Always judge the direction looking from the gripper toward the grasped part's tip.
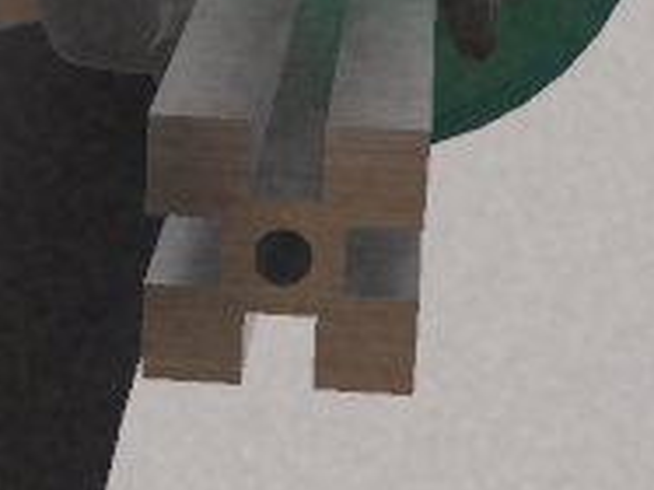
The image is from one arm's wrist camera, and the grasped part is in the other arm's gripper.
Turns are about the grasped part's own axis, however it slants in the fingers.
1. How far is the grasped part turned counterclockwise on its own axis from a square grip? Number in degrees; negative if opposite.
+18
